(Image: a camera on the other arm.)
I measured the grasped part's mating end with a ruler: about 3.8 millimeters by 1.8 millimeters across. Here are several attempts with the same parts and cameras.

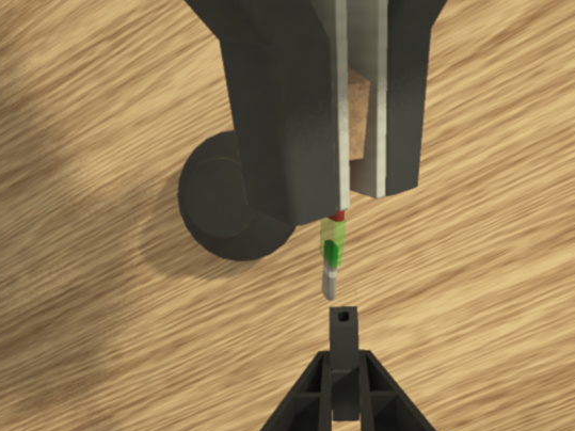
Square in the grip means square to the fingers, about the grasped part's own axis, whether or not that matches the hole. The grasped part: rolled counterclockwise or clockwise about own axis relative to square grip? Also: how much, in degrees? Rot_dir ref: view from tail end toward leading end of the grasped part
15° clockwise
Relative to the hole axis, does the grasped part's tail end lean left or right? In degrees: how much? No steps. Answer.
5° right
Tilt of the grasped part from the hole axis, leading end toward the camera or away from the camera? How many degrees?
11° away
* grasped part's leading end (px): (328, 294)
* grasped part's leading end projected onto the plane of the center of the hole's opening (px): (328, 311)

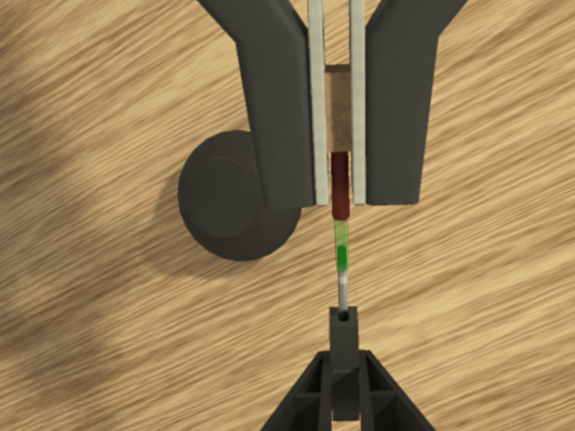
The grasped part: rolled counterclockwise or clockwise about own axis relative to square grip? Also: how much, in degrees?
0°
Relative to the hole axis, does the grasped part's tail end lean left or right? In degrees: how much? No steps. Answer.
0°
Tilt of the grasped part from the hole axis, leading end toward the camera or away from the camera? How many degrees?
0°
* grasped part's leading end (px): (343, 305)
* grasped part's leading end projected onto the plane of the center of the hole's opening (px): (343, 316)

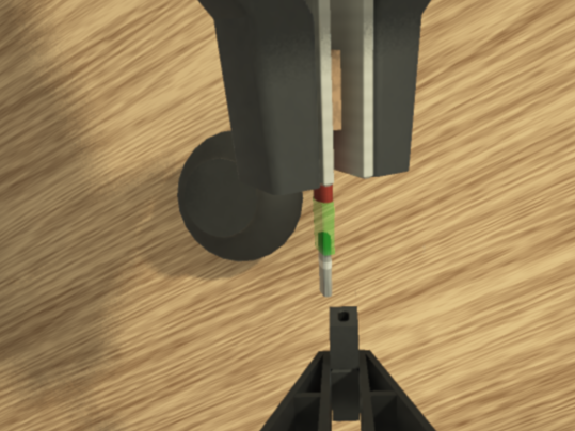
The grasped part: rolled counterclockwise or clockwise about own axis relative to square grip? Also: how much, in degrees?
16° clockwise
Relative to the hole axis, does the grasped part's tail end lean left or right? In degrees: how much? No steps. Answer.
0°
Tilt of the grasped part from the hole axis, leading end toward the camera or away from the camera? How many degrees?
4° toward
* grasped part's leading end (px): (326, 293)
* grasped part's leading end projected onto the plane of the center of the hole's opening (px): (326, 315)
